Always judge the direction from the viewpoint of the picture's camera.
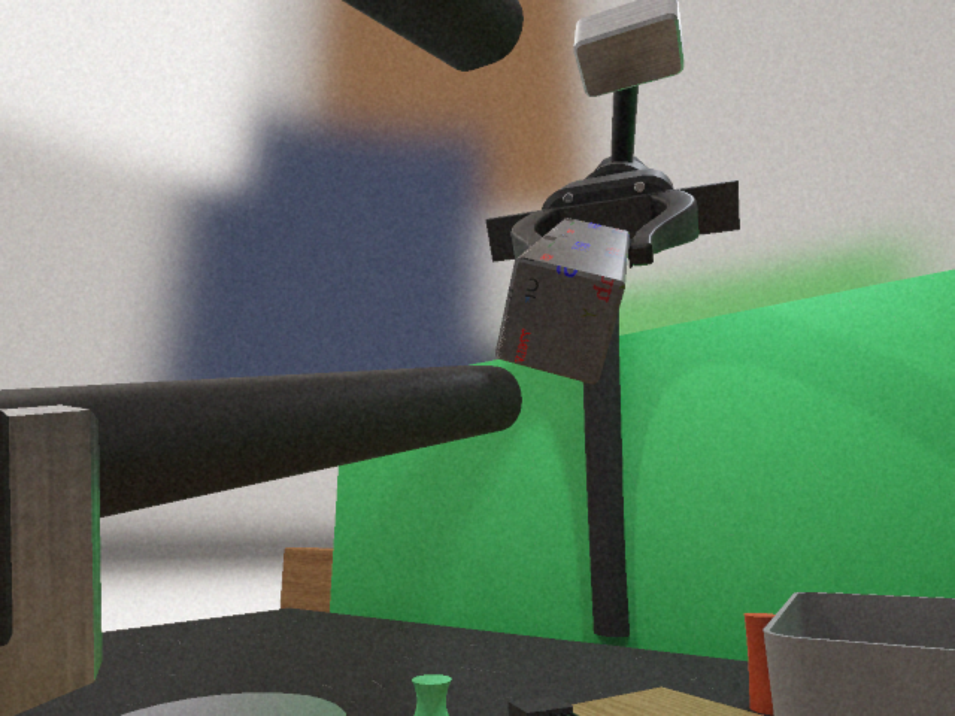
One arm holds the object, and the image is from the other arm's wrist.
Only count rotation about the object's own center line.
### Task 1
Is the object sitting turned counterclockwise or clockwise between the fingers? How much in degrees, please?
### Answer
21° clockwise

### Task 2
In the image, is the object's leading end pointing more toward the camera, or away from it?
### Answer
toward

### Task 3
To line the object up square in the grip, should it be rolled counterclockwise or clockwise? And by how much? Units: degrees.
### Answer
21° counterclockwise
